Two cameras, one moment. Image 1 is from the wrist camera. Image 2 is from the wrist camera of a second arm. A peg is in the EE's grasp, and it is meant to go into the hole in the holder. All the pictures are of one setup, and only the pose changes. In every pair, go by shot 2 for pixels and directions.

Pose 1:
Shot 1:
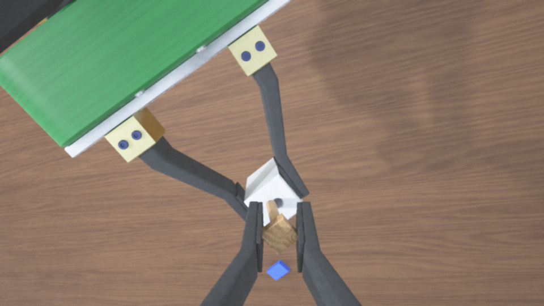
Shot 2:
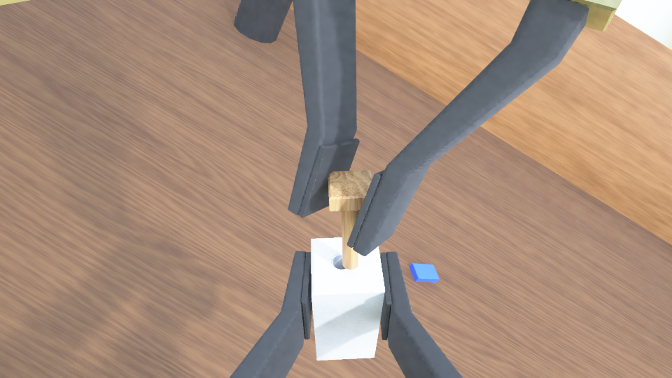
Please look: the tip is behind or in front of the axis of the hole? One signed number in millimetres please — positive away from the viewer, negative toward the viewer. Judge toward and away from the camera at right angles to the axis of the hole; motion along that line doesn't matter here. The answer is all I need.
-2.3
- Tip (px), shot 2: (350, 263)
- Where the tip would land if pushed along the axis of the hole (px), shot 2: (350, 266)
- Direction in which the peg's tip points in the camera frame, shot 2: [0.02, 0.79, 0.62]
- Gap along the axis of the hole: 2.2 mm

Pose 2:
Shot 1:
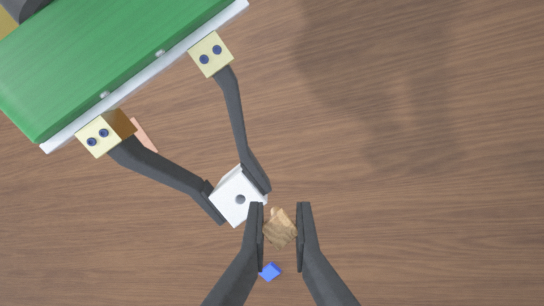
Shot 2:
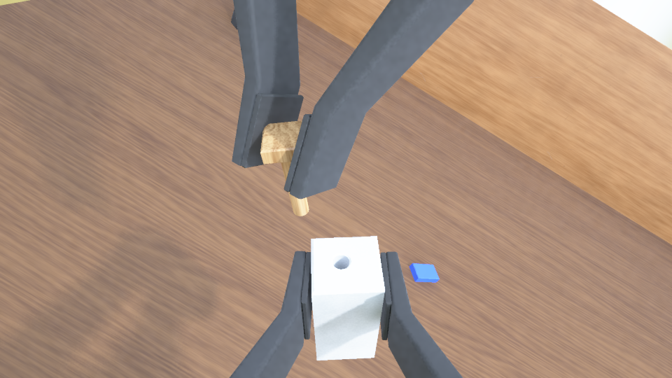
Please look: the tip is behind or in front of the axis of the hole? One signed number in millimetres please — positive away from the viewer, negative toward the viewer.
15.2
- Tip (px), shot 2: (301, 210)
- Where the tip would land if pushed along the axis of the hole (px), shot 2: (302, 229)
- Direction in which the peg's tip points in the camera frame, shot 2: [0.08, 0.68, 0.73]
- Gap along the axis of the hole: 10.7 mm

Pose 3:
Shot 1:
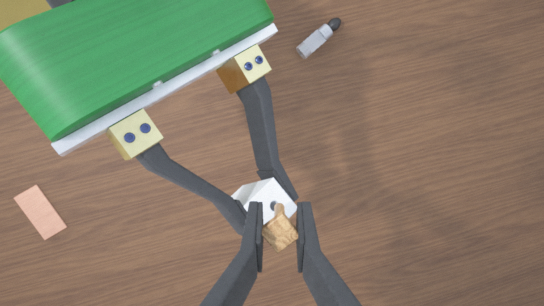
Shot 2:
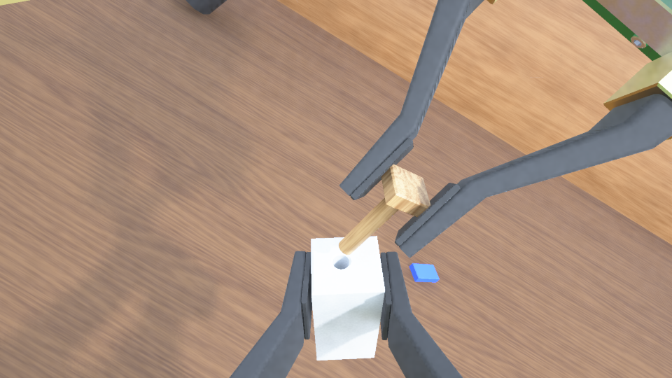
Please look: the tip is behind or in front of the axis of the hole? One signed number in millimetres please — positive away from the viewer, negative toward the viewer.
0.3
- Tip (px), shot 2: (345, 247)
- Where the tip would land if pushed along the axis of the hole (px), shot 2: (345, 260)
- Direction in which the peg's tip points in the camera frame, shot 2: [-0.53, 0.61, 0.59]
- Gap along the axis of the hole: 7.4 mm

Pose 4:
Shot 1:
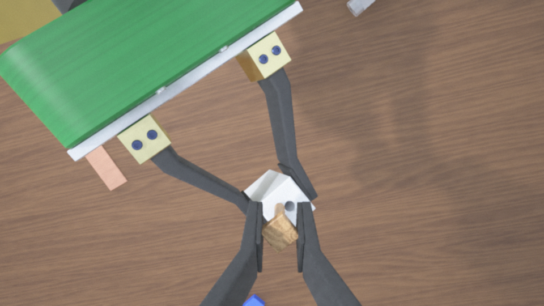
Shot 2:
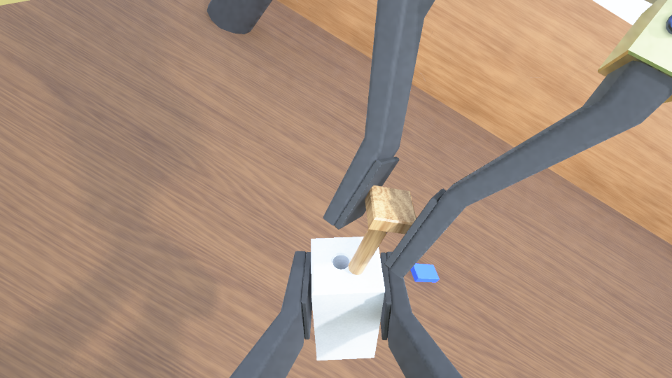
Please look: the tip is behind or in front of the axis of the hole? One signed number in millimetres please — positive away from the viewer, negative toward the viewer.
-3.1
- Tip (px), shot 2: (355, 267)
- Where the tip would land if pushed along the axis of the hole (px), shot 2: (355, 269)
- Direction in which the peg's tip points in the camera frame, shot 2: [-0.27, 0.66, 0.70]
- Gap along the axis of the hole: 0.9 mm
